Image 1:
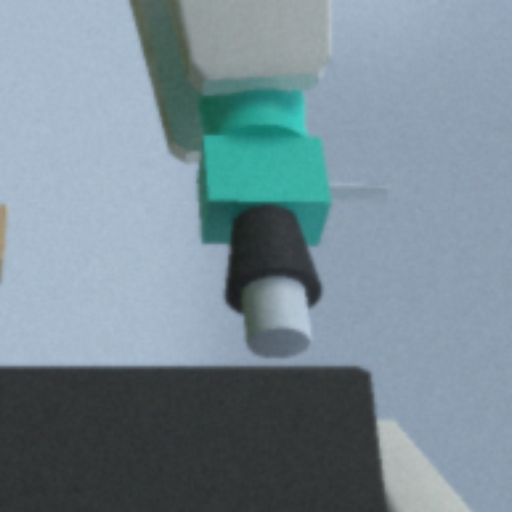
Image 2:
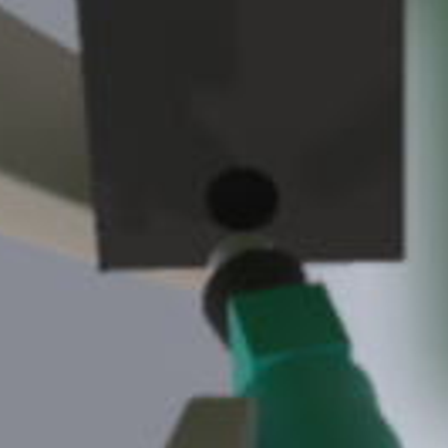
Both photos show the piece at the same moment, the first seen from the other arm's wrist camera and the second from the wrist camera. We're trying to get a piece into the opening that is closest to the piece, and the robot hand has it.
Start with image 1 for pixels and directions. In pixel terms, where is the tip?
(278, 343)
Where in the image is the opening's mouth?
(252, 404)
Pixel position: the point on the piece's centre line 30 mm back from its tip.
(253, 125)
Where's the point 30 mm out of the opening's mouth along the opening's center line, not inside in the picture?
(233, 142)
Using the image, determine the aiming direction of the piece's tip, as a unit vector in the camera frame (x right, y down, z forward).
[-0.02, 0.76, -0.65]
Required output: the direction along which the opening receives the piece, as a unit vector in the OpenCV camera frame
[0.00, 0.89, -0.46]
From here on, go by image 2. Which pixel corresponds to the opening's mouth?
(242, 200)
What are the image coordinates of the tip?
(242, 261)
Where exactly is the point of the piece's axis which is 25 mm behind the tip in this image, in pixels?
(304, 418)
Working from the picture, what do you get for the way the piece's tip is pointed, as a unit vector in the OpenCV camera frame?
[-0.26, -0.35, 0.90]
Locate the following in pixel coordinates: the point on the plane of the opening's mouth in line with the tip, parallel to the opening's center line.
(243, 227)
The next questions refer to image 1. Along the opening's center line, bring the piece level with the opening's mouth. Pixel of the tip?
(284, 404)
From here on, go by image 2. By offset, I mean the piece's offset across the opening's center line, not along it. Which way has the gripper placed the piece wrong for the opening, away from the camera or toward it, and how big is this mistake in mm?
Away from the camera, 3 mm.
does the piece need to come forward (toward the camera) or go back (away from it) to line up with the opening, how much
forward, 3 mm
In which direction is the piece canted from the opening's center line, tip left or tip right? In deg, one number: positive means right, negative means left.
-13
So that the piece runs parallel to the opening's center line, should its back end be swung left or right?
Left
